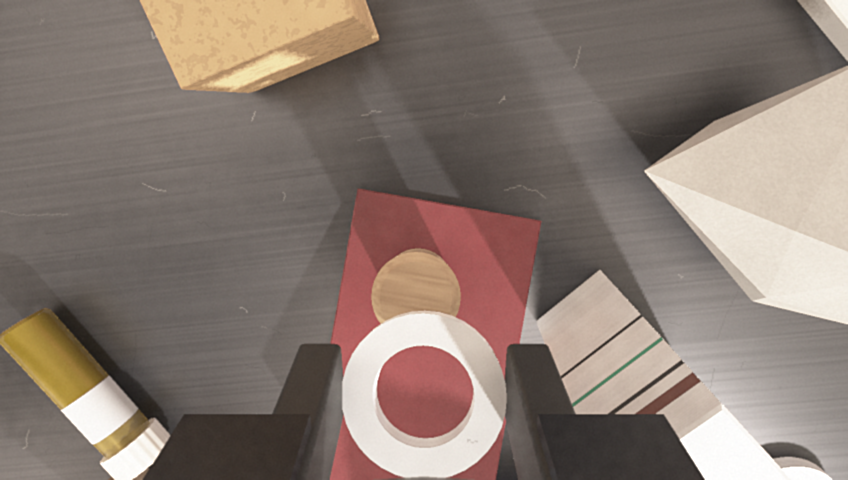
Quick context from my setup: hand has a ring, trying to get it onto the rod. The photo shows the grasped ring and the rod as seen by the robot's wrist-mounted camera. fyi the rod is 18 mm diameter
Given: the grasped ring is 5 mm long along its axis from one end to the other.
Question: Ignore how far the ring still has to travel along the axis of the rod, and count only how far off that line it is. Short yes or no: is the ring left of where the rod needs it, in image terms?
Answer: No
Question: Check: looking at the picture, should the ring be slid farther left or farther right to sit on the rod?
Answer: Farther left
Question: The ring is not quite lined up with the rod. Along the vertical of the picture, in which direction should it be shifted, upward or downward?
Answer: Upward
